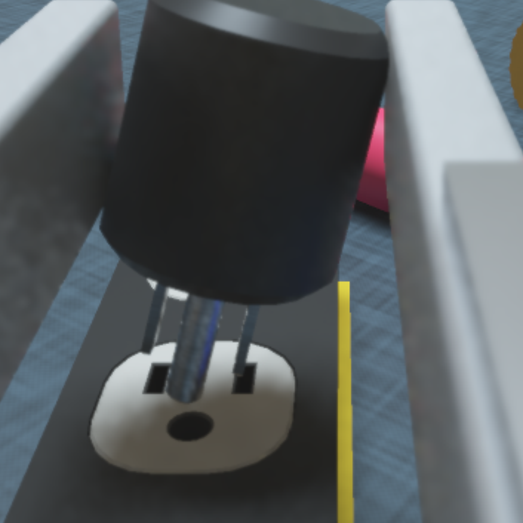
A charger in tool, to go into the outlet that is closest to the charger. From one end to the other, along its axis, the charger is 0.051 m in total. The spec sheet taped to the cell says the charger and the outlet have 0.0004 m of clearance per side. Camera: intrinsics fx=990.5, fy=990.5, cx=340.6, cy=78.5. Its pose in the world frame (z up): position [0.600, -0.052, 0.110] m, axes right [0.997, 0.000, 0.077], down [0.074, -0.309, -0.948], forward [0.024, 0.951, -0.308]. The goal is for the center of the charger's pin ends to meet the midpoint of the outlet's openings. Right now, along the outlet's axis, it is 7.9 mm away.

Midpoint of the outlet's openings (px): [196, 399]
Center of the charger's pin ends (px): [189, 373]
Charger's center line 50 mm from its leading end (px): [275, 12]
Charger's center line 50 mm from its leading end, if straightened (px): [169, 9]
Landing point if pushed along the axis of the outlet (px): [191, 422]
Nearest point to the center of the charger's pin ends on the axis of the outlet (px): [193, 351]
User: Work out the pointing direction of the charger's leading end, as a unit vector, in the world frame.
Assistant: [-0.17, -0.12, -0.98]
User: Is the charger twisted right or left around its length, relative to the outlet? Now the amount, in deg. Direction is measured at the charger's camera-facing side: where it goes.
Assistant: 0 degrees
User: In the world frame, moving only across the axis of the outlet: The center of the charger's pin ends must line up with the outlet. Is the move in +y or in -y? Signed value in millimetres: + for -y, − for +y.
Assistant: -5.2
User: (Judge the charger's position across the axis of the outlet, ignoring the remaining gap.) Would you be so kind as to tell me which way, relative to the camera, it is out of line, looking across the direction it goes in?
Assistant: Toward the camera
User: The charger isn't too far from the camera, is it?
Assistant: No, it isn't.
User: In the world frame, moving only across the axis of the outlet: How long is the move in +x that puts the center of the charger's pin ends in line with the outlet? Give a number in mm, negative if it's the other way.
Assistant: -0.1
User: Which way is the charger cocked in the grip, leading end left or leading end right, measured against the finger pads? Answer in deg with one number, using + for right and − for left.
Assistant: -14
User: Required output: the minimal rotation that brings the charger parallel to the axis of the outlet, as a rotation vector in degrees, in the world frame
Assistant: [7, -14, 1]
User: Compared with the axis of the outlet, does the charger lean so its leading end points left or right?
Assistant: Left
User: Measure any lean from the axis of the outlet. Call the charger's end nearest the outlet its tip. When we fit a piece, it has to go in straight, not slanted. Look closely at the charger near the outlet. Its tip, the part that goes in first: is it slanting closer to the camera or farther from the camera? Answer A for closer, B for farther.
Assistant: A
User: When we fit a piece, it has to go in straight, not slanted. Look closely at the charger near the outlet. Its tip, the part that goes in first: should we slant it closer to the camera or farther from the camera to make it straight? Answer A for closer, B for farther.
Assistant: B
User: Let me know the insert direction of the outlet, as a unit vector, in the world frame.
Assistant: [0.08, 0.00, -1.00]
